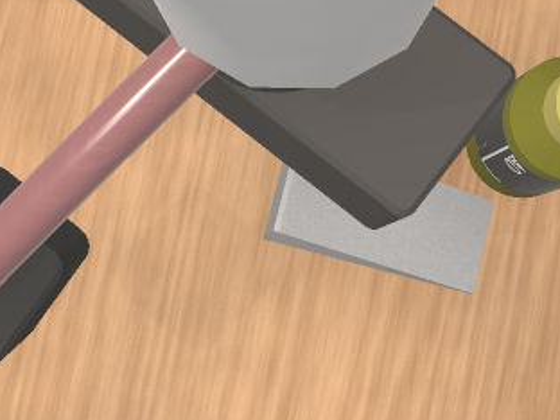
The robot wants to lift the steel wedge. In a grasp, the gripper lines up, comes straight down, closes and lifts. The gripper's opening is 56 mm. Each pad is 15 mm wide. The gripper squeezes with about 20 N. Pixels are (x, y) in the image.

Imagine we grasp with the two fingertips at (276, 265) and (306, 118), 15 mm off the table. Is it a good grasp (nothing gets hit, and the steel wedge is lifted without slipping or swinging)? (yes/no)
yes
